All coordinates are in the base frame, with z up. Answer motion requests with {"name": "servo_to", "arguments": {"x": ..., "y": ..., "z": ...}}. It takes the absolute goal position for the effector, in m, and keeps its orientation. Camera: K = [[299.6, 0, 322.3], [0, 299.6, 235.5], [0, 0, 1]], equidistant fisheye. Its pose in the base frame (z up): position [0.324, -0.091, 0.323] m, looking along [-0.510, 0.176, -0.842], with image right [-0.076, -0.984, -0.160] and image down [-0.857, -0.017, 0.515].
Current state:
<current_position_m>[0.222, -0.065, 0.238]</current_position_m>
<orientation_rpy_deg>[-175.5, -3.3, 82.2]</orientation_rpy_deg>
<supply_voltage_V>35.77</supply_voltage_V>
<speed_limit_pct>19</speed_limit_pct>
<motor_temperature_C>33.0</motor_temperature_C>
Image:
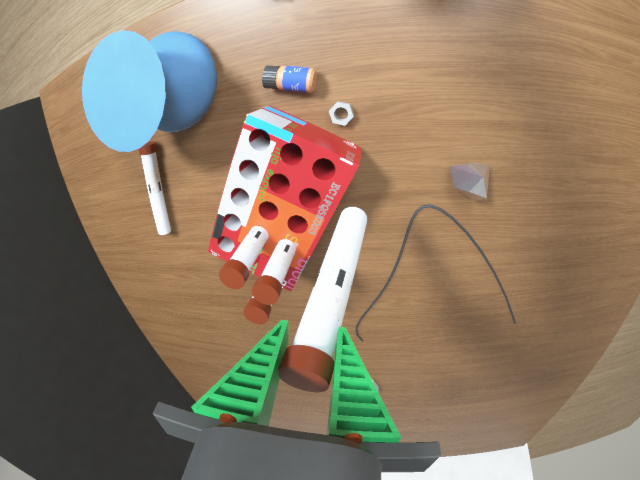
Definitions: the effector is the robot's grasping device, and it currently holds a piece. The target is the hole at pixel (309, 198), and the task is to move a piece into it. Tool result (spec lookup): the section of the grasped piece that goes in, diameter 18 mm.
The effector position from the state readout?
[0.222, -0.065, 0.238]

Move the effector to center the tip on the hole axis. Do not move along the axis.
{"name": "servo_to", "arguments": {"x": 0.217, "y": -0.025, "z": 0.238}}
